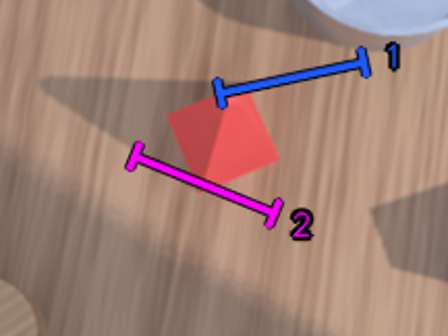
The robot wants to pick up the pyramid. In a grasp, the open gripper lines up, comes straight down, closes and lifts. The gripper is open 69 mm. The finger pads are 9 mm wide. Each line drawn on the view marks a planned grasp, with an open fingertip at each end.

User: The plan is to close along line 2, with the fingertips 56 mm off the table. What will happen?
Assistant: The fingers miss it, and close on air.
